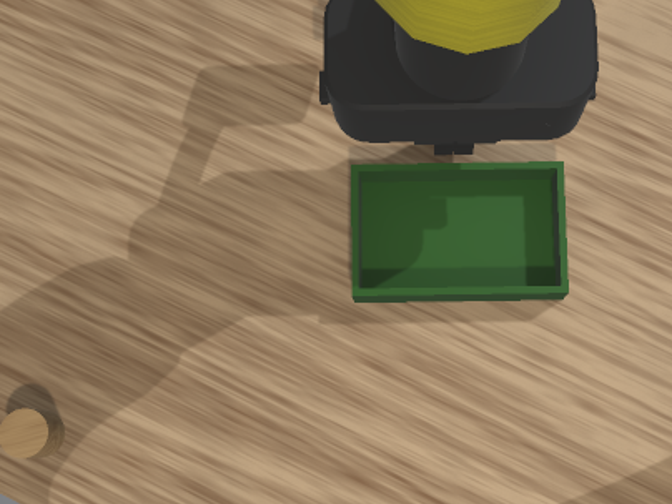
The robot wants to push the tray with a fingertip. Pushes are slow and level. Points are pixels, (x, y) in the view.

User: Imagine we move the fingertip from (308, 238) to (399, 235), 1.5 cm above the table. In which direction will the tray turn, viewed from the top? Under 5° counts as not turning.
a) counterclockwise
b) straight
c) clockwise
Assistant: b
